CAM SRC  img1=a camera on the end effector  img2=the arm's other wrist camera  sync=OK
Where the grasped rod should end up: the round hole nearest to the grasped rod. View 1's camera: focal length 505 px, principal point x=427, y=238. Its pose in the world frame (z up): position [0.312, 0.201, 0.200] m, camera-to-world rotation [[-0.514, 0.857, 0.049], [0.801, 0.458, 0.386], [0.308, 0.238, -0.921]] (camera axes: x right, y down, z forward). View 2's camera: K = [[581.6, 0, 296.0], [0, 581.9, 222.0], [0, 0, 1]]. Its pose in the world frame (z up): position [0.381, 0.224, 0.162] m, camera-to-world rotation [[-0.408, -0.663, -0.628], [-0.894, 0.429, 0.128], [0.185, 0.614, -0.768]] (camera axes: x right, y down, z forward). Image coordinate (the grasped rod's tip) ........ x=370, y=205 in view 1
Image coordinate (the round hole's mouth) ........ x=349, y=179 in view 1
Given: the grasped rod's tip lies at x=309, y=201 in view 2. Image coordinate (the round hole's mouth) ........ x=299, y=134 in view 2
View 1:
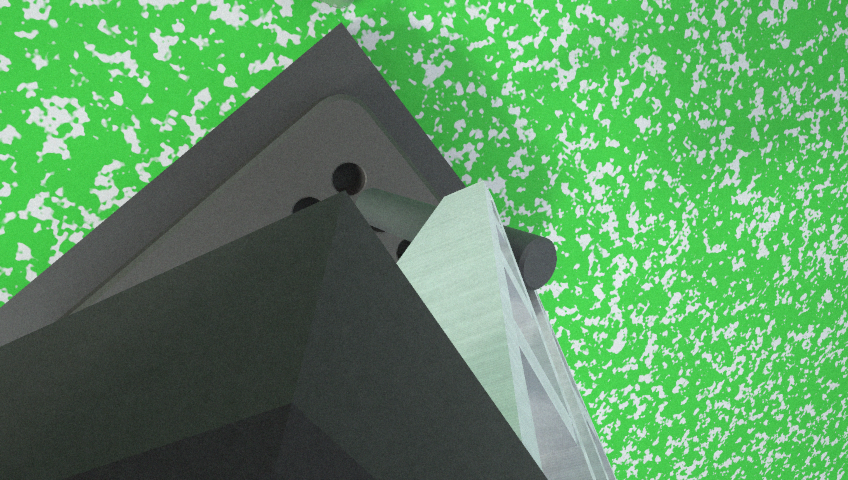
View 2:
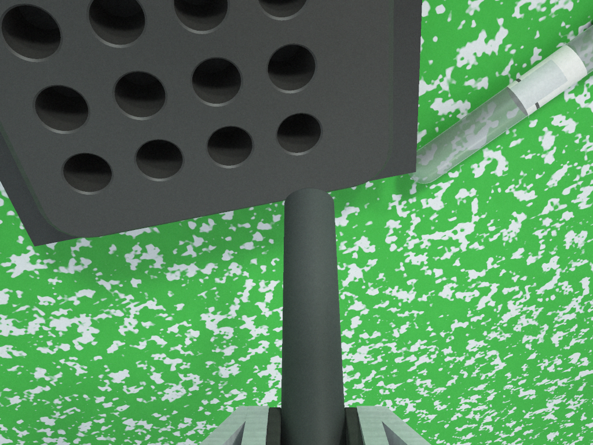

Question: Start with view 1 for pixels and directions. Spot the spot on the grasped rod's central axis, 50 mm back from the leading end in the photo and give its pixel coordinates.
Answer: x=521, y=258

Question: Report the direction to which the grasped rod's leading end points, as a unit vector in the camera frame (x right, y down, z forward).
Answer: [-0.58, -0.22, 0.78]

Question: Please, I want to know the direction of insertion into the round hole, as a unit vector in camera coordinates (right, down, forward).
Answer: [-0.31, -0.24, 0.92]

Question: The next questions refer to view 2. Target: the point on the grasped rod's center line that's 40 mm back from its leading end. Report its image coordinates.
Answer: x=313, y=433

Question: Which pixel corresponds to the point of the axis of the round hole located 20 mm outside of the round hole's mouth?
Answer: x=319, y=188

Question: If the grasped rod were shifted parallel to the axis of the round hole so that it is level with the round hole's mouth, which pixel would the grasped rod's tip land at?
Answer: x=285, y=131

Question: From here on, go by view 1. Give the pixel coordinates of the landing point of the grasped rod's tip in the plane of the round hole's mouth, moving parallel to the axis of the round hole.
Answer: x=352, y=190

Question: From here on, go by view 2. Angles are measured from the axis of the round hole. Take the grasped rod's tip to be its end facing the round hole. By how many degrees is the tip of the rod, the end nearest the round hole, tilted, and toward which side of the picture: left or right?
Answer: 14° to the right

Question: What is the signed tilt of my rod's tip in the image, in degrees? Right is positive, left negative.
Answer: 14°

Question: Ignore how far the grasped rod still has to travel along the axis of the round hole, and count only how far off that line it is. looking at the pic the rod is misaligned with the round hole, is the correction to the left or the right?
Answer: to the right

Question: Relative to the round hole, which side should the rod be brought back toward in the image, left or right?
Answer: Right

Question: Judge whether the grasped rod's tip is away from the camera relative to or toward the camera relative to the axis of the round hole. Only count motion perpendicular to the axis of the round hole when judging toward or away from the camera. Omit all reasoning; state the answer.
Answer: Toward

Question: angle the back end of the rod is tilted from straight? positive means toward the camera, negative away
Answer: -11°

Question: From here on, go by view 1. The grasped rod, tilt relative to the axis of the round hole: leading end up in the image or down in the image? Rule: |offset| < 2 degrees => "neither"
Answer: neither
